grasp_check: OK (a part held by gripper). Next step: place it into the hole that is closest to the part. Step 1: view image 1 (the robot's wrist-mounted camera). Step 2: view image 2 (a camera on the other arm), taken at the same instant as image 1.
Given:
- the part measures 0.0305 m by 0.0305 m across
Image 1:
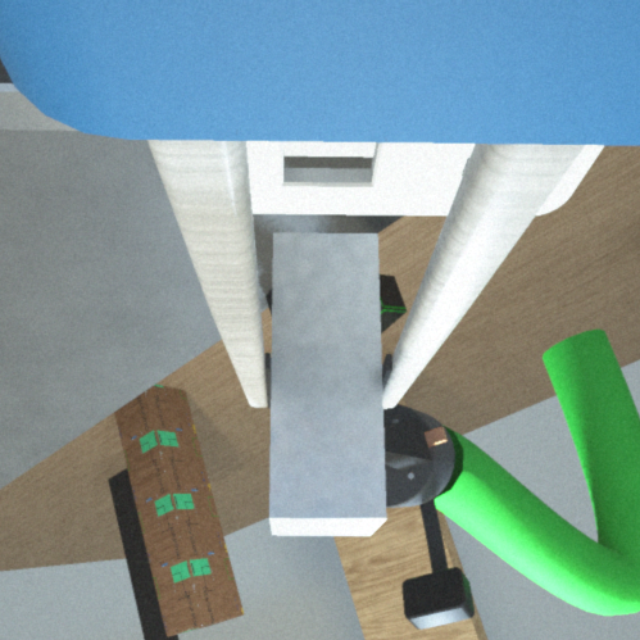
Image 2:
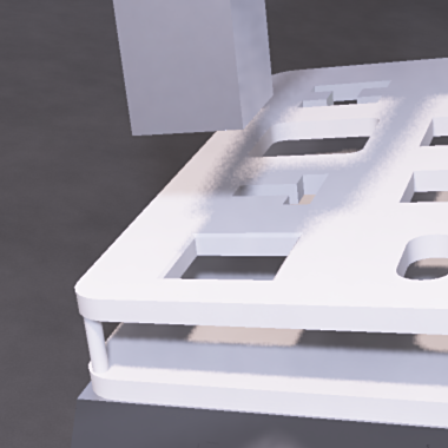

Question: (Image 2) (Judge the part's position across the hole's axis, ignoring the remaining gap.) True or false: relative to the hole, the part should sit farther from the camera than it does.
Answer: False
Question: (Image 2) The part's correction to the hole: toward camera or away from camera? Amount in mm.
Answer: Toward camera, 0.9 mm.
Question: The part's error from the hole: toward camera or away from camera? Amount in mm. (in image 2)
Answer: Away from camera, 0.9 mm.
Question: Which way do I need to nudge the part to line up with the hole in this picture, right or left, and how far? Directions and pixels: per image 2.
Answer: Right, 2.9 mm
